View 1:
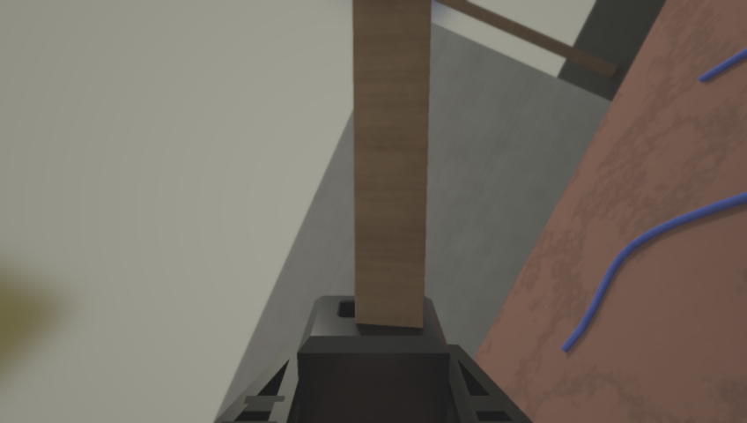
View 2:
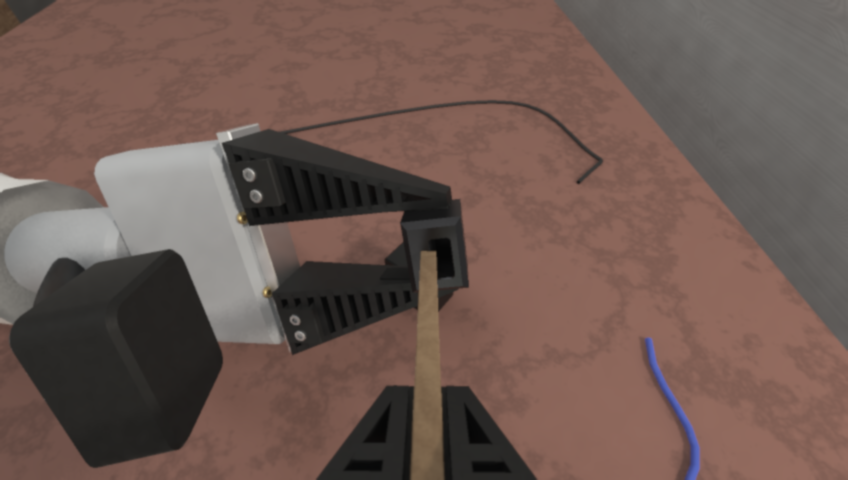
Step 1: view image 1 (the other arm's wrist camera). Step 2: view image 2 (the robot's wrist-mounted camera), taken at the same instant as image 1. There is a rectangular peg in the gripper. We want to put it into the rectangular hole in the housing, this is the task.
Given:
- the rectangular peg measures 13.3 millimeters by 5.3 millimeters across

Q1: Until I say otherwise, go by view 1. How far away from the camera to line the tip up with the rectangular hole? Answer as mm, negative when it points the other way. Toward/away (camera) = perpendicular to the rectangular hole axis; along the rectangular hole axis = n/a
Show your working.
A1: View 1: tip at (389, 319), rectangular hole at (375, 308)
View 2: tip at (428, 268), rectangular hole at (441, 259)
Let g be the gap along the axis, d the offset away from view 1's camera, and s the offset to the right in view 1
s ≈ 3.0 mm
In view 1 it looks -2.1 mm out along the axis: 0.89 g + 0.46 d - 0.01 s = -2.1
In view 2 it looks -4.5 mm across the axis (right is positive): 0.99 d + 0.16 s = -4.5
Solving: g = 0.3 mm, d = -5.0 mm
Final answer: 5.0
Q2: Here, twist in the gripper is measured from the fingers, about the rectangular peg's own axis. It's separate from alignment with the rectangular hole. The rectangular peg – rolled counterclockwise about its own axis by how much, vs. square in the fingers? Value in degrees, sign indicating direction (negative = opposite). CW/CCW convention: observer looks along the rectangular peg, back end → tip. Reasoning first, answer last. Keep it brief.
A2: Across its tip, its midline runs from (357, 317) to (423, 321)
Square in the fingers, that would run from (357, 317) to (423, 321)
So it's rolled about 0°
Final answer: 0
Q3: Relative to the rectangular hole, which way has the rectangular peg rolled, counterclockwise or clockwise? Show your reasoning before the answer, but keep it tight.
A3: Across its tip, its midline runs from (357, 317) to (423, 321)
Matched to the rectangular hole, that would run from (356, 319) to (423, 319)
So it's rolled about 8° clockwise
Final answer: Clockwise
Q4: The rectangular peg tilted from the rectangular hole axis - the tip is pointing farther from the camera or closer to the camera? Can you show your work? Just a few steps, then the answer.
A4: If it were straight, the rectangular peg would be seen about 61° from end-on
It's seen about 64° from end-on
Its back end leans 64 - 61 = 3° farther from the camera, so its tip points closer to the camera
Final answer: Closer
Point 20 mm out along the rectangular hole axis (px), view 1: (375, 217)
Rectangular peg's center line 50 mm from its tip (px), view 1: (392, 54)
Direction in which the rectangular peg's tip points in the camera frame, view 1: [0.00, 0.99, 0.16]
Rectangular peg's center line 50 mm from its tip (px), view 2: (427, 364)
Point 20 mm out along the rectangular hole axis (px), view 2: (439, 288)
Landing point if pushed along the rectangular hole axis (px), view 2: (428, 268)
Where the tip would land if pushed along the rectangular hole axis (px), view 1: (389, 320)
